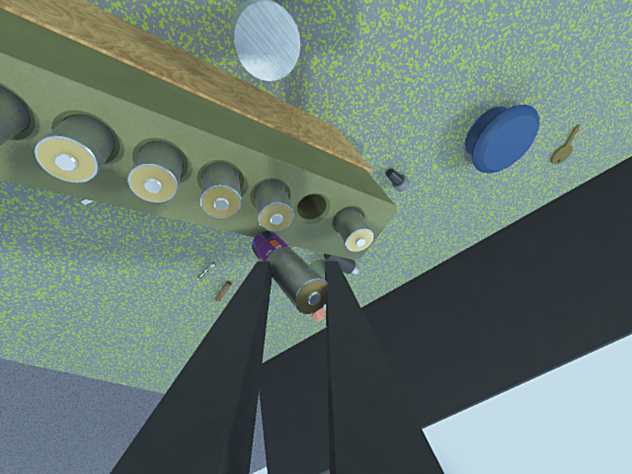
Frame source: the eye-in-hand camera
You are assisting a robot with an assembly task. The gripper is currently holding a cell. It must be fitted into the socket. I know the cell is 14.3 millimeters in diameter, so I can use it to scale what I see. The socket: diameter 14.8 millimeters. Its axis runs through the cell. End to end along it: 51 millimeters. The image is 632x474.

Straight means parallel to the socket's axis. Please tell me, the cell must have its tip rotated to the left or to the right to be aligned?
To the right.
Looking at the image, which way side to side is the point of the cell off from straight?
Left
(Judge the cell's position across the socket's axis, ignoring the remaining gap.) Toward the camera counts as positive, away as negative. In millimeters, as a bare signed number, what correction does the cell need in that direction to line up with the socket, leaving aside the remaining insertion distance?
11
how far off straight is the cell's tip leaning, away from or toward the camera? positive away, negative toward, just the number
+13°
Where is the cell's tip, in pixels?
[265, 243]
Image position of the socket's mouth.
[312, 209]
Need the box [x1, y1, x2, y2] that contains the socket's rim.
[297, 196, 327, 221]
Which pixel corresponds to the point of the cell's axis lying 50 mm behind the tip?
[313, 297]
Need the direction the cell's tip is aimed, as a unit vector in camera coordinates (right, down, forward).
[-0.48, -0.35, 0.80]
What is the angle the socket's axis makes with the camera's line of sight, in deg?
38°
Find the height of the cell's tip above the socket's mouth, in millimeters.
2 mm
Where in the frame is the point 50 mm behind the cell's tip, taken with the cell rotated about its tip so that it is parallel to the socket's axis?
[282, 334]
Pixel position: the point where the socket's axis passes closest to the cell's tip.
[313, 212]
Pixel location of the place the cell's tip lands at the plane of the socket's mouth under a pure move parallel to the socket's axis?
[264, 240]
